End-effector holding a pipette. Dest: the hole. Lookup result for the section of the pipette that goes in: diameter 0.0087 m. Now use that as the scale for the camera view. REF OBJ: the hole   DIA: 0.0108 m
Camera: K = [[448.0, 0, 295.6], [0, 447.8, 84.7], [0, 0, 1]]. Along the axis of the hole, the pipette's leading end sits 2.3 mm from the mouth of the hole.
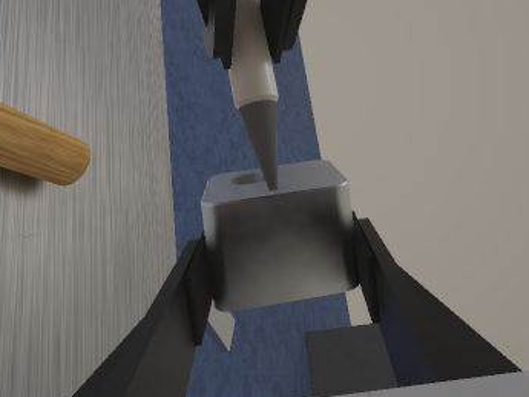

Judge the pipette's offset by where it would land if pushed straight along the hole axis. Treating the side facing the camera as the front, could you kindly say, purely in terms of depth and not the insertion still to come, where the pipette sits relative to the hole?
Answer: In front of it
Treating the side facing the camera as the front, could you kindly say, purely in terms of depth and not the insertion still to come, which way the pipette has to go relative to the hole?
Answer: Toward the back
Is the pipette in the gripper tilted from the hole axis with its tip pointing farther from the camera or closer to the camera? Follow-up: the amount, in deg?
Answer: closer, 20°
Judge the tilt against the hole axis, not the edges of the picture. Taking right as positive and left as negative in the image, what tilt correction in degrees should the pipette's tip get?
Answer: -3°
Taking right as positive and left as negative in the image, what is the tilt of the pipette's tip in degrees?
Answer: 3°
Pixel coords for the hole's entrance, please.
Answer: (250, 178)
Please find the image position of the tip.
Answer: (273, 190)
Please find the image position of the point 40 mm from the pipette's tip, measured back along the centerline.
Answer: (241, 20)
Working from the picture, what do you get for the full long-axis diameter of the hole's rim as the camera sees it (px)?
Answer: 42 px
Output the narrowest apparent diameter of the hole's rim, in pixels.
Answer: 10 px
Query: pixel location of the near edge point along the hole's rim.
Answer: (250, 183)
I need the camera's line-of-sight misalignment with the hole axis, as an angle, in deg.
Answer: 76°
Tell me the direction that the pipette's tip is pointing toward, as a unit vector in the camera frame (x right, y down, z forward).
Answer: [0.21, 0.94, -0.29]
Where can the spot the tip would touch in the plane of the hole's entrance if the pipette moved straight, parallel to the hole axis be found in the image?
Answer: (275, 201)
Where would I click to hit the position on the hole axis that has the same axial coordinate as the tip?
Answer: (249, 169)
